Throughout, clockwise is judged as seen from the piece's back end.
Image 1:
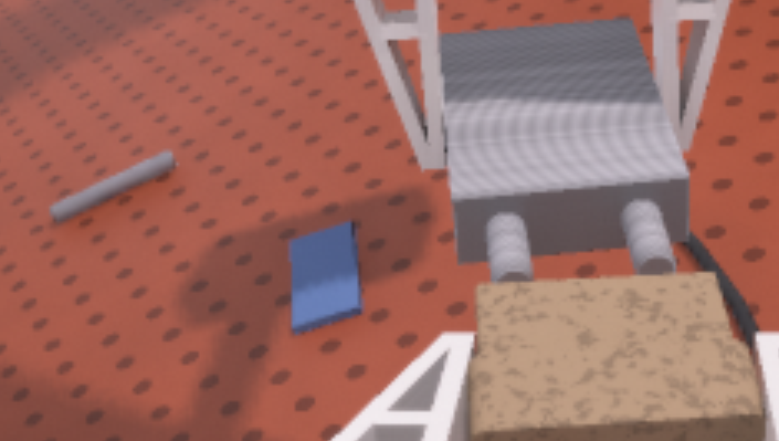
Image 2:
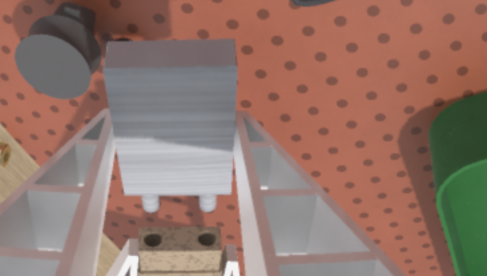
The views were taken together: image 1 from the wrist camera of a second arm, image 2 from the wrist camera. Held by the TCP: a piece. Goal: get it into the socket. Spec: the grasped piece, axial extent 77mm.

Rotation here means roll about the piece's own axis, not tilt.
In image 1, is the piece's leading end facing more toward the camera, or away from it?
Toward
